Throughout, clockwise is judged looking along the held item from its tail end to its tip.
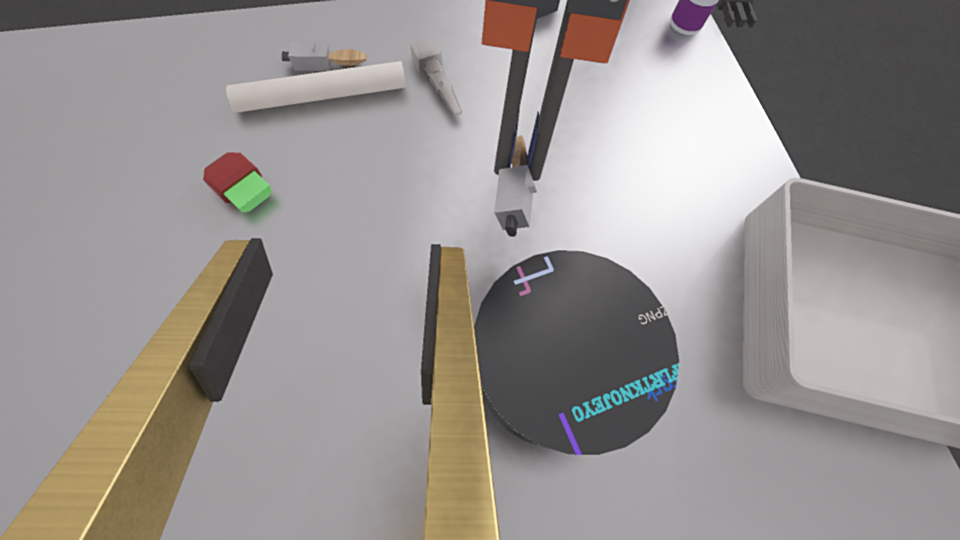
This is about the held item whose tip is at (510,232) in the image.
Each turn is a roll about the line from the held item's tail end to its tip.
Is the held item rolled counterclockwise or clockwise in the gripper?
clockwise
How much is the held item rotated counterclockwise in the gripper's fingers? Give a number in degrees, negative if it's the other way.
-24.7
